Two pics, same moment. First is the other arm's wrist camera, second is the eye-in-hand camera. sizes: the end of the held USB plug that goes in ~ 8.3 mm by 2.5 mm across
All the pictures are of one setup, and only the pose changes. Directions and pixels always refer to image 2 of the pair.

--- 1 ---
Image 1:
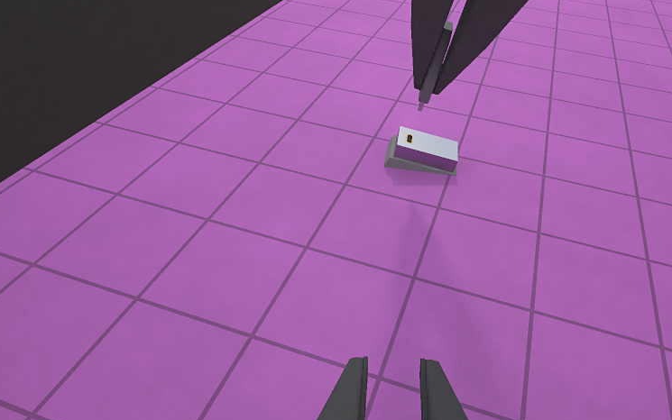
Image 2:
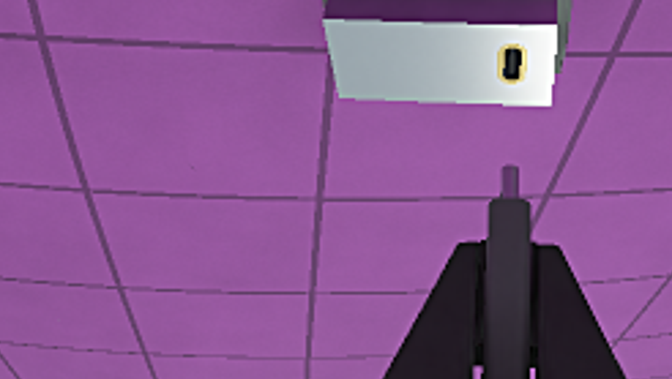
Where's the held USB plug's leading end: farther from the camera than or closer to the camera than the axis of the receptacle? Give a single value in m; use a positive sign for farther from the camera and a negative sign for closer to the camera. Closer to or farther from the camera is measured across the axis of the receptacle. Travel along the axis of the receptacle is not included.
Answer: 0.000
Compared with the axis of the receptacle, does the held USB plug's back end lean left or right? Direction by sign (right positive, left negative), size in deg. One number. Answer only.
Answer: 0.0
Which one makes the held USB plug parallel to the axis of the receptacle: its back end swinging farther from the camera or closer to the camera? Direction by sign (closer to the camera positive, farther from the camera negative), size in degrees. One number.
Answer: 0.0

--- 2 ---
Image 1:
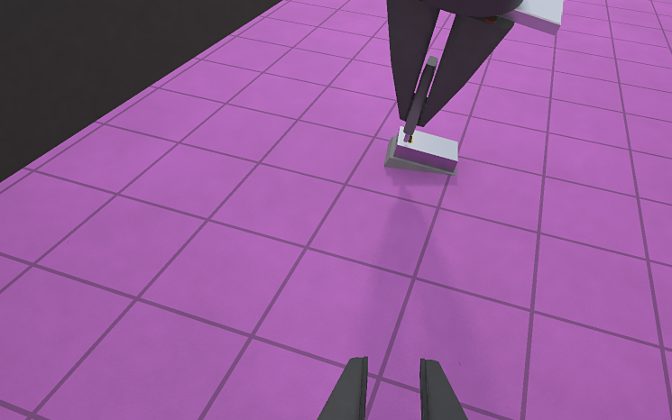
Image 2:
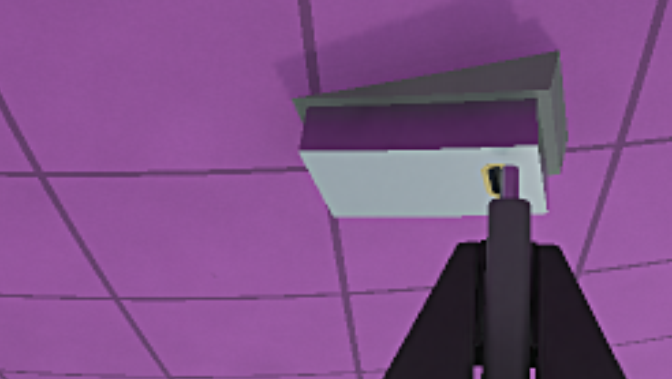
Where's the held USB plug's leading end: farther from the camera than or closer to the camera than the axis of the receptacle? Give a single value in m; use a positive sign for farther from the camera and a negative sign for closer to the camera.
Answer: -0.007
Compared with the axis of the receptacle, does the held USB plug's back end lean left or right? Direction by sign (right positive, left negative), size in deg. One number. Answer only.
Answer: 0.0
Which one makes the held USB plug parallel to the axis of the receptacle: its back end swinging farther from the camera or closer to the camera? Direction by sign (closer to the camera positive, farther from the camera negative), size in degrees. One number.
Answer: 0.0

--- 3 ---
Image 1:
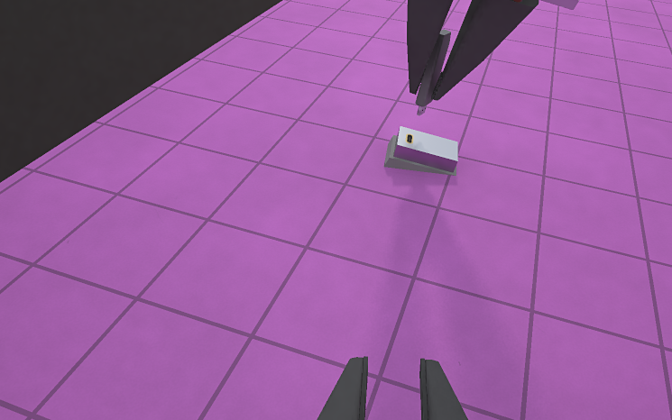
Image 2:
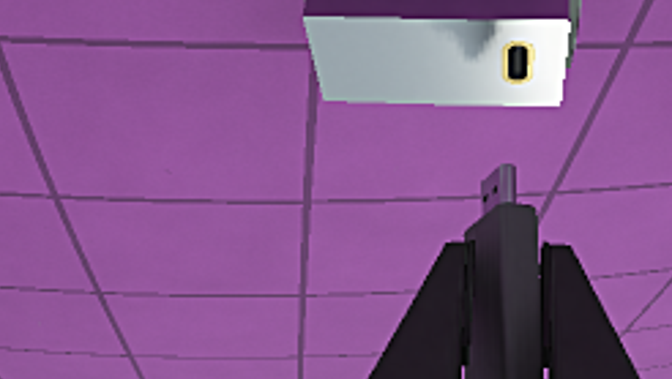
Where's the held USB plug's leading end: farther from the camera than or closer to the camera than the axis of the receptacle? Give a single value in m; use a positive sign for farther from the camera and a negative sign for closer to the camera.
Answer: 0.011
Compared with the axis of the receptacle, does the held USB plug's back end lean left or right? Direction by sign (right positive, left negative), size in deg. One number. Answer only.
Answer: 2.0
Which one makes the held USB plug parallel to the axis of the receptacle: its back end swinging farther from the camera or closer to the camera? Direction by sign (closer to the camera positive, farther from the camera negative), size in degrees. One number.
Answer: 5.7

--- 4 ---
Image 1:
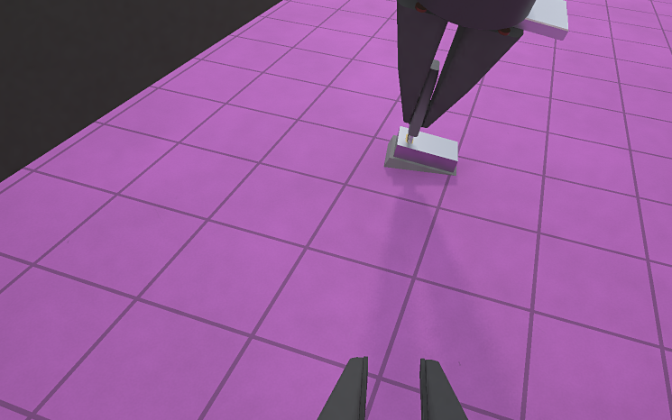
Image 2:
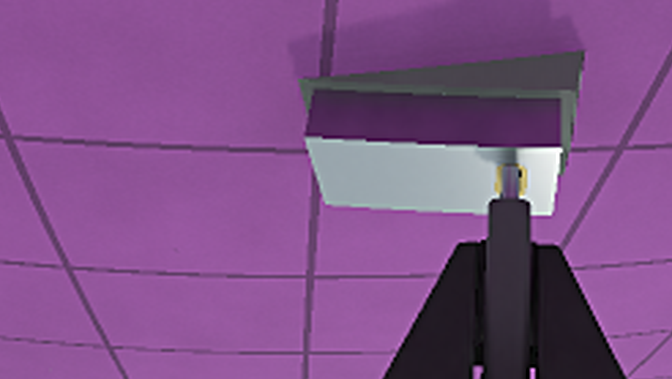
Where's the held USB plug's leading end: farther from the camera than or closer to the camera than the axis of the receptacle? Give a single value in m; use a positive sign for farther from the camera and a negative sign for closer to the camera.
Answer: -0.002
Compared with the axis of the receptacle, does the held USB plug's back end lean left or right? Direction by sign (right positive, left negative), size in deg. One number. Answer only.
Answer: 0.5
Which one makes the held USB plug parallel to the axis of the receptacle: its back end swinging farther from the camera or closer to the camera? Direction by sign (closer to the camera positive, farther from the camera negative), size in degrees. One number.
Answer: -1.6

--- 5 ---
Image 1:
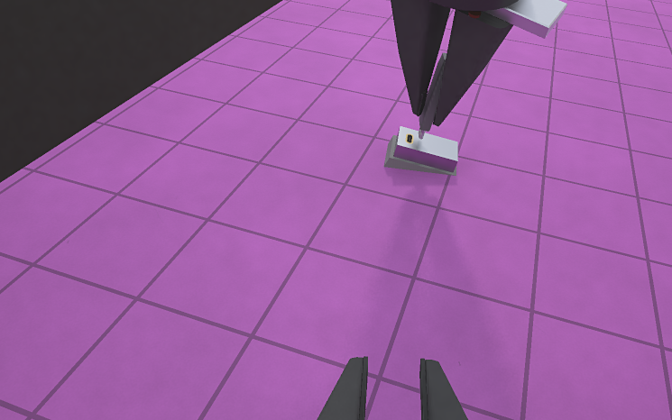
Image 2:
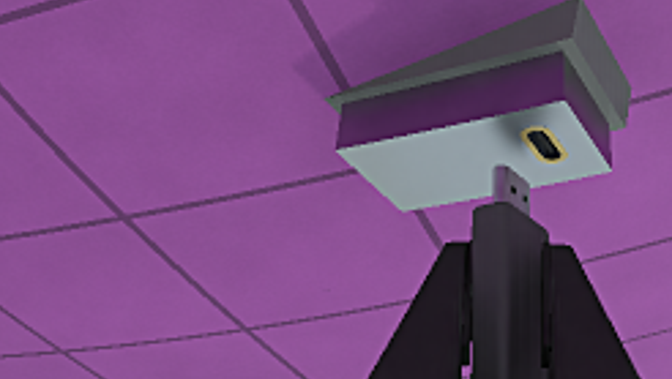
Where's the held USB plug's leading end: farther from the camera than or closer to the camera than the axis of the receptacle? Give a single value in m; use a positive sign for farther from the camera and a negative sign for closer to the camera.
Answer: 0.003
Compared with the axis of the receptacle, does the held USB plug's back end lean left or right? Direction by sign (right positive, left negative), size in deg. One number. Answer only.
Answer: 1.4
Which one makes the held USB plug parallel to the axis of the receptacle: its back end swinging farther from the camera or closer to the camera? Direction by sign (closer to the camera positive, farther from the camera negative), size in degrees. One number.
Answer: 4.1

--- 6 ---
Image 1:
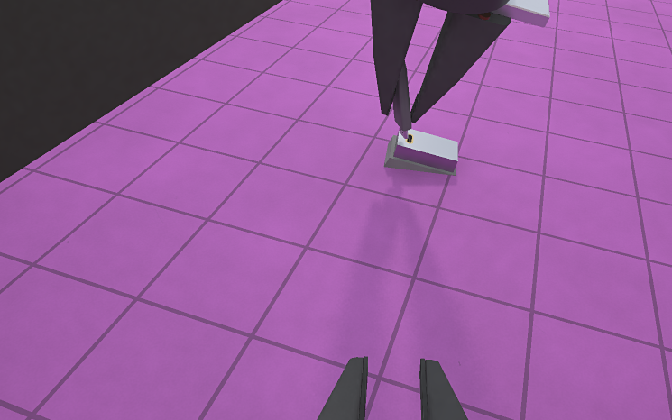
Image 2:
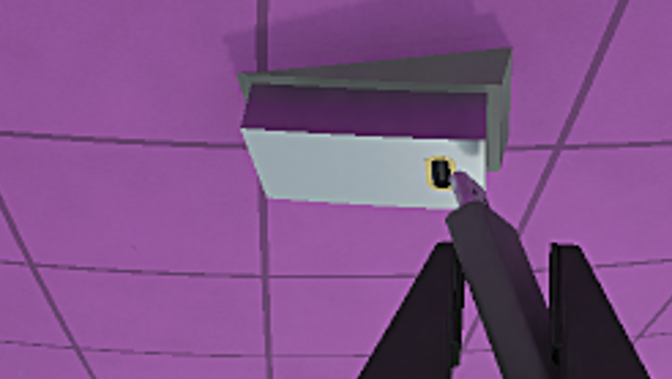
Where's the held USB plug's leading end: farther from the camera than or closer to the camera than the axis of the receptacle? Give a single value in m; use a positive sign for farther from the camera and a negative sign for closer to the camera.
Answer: -0.005
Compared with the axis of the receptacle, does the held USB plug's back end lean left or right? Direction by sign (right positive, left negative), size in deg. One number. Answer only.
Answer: 20.2
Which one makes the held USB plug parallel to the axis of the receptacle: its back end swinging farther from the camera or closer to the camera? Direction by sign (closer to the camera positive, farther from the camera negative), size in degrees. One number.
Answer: -2.0
